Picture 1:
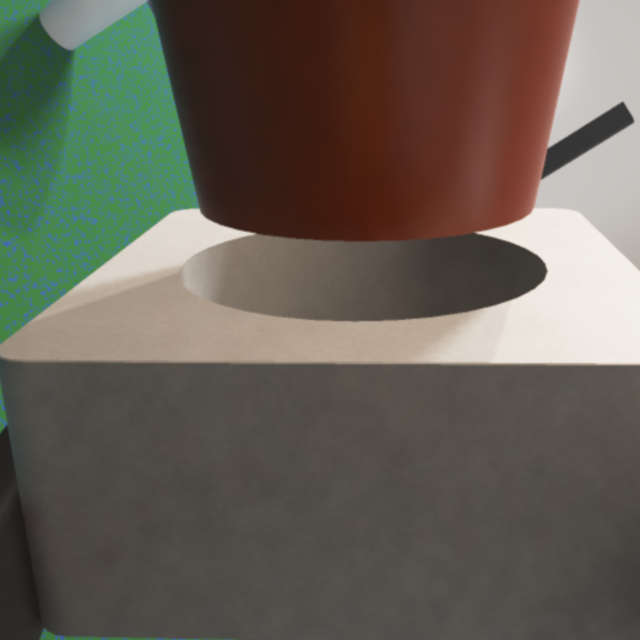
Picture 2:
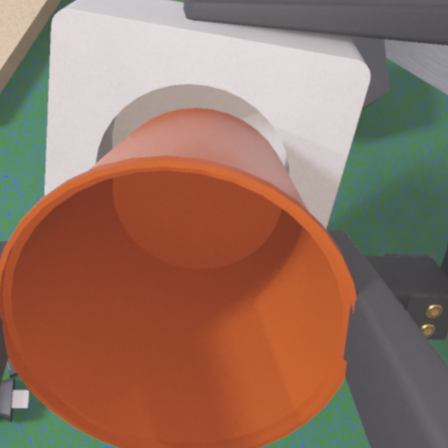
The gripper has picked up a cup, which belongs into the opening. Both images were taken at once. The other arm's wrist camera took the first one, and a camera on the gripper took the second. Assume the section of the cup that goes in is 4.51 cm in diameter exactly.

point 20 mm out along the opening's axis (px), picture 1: (361,119)
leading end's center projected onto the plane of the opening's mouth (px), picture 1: (367,266)
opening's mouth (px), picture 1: (363,262)
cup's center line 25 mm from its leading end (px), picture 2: (188,243)
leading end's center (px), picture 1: (366,201)
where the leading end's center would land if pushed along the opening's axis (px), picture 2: (200,179)
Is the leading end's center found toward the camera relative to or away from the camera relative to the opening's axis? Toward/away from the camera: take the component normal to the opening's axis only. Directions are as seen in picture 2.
toward
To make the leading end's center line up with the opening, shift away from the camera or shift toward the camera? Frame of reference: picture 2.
away
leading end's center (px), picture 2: (197,194)
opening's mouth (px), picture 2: (191,180)
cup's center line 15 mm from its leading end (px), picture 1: (366,87)
